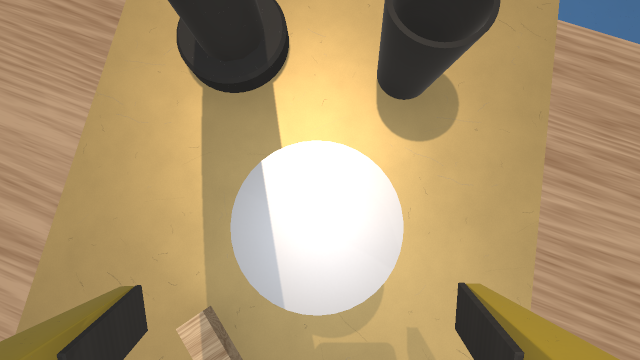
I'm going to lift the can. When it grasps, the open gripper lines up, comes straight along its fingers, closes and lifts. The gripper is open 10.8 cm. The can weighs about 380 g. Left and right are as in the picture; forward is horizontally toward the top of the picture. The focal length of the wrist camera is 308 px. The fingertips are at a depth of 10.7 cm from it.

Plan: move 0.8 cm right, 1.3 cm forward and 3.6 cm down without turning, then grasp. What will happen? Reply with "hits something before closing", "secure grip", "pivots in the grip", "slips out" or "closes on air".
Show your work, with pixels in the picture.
Open fingertips: [208, 259] and [438, 257]
Their height above the table: 9.4 cm
Way in: clear.
The fingers overlap it by 2.0 cm from their tips.
Width at the pads: 7.1 cm
Once gripped, the pads press on it about 15° from head-on.
Weight: about 380 g
Center of mass: [319, 225]
The pads can hold that.
Answer: secure grip

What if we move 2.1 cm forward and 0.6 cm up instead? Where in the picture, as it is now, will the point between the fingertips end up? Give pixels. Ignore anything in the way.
[298, 244]

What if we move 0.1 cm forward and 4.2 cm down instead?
[306, 283]

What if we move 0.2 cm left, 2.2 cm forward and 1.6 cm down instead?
[297, 241]

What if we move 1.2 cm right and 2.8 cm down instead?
[333, 290]
